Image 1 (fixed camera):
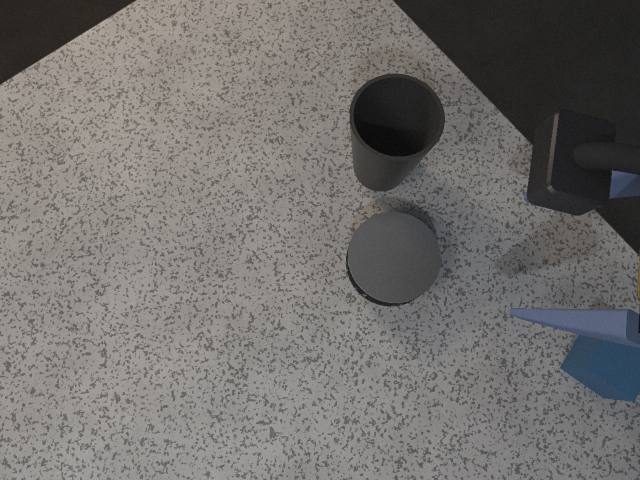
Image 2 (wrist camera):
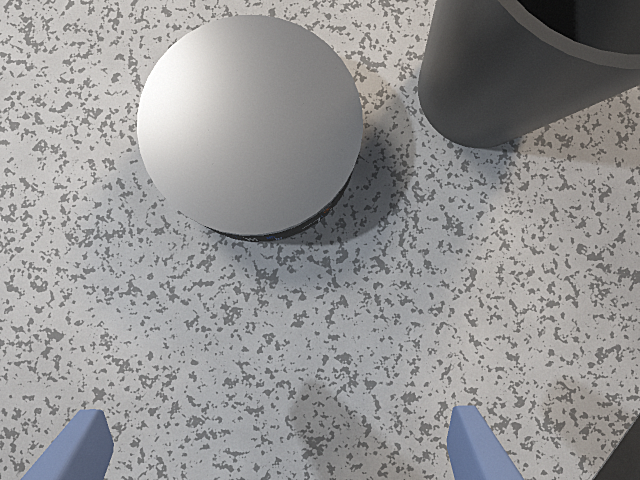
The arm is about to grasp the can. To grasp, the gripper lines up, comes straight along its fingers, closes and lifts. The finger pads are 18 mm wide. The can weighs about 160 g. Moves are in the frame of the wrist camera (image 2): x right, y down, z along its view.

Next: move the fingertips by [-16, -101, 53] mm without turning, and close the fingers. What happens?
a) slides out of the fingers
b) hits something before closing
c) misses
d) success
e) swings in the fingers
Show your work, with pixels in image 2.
Open fingertips: [125, 111] and [370, 110]
Their height above the table: 31 mm
Way in: clear.
The fingers overlap it by 11 mm from their tips.
Width at the pads: 84 mm
Once gripped, the pads press on it head-on.
Weight: about 160 g
Center of mass: [255, 136]
The pads can hold that.
Answer: d
